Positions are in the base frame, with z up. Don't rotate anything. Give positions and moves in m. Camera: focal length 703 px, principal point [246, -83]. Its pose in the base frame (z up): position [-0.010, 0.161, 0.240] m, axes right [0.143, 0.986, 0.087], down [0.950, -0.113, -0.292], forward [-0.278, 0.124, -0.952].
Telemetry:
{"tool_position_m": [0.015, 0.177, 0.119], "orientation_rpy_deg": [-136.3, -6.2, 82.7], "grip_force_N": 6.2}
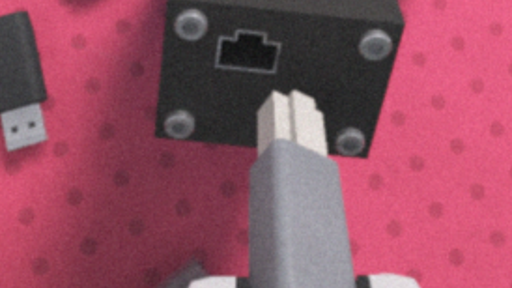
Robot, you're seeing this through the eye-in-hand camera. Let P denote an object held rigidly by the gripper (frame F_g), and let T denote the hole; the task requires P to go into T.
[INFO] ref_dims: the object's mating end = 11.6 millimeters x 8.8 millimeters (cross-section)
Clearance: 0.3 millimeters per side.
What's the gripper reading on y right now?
0.177

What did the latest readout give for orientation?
[-136.3, -6.2, 82.7]
